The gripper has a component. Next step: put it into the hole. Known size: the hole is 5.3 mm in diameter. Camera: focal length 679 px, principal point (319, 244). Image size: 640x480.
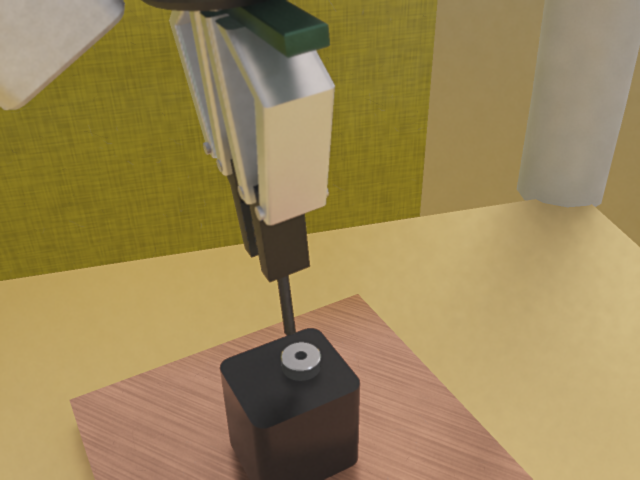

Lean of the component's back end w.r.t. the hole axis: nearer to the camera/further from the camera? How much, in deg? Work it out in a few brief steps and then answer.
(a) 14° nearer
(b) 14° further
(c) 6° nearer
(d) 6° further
If it were straight, the component would be seen about 48° from end-on
It's seen about 62° from end-on
Its back end leans 62 - 48 = 14° further from the camera, so its leading end points nearer to the camera
=> b
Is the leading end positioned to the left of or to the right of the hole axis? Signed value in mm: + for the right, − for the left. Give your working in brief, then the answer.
Leading end at (290, 333), hole at (300, 355)
Gap along the axis ≈ 11.9 mm
Pushed straight in, it lands at (291, 355)
Its miss has a component of 9.2 px to the left
Scale that way ≈ 2.47 px/mm
Offset = 9.2 / 2.47 = 3.7 mm
=> -3.7
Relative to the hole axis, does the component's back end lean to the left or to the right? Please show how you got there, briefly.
Leading end at (290, 333)
20 mm back along its center line: (284, 287)
If it were straight, that would be at (288, 294)
The difference has a component of 3.7 px to the left
At about 2.62 px/mm, that's 3.7 / 2.62 = 1.4 mm
Its back end leans asin(1.4 / 20) = 4° that way, so its leading end points to the right
=> Left
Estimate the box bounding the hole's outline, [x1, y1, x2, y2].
[294, 351, 307, 360]
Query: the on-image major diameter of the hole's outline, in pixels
13
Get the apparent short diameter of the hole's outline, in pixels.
9
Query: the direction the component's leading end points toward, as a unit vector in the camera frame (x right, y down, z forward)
[0.10, 0.93, 0.35]
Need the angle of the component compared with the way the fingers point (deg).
16
